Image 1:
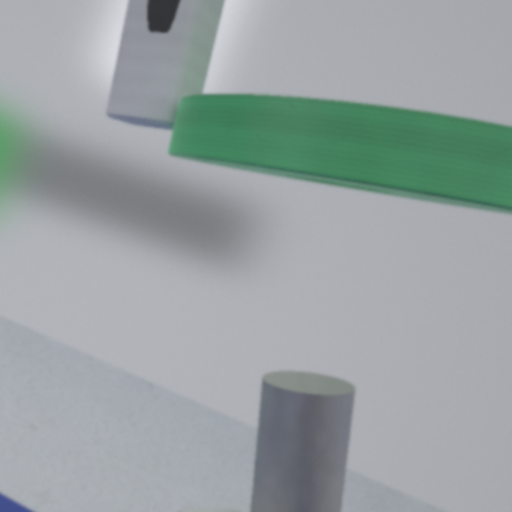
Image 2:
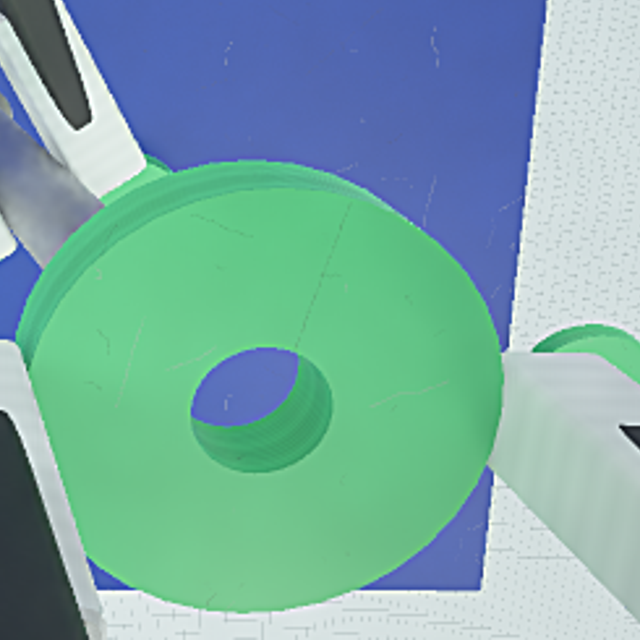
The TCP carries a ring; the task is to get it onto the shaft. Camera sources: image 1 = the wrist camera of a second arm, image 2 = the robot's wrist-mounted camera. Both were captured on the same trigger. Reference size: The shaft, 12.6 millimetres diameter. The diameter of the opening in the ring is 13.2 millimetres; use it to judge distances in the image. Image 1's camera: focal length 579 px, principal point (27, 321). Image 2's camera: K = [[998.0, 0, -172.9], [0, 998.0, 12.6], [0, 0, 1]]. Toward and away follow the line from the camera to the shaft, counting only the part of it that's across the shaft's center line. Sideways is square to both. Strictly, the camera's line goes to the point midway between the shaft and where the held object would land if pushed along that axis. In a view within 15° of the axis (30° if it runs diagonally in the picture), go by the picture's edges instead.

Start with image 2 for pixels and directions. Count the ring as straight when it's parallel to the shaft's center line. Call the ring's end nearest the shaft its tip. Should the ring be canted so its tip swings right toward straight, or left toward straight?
Left
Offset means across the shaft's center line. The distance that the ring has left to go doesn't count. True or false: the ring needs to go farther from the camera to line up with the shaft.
True
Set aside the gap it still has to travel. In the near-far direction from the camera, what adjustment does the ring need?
Move it farther from the camera.
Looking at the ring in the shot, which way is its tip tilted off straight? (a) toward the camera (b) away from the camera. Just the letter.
b
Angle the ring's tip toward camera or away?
toward
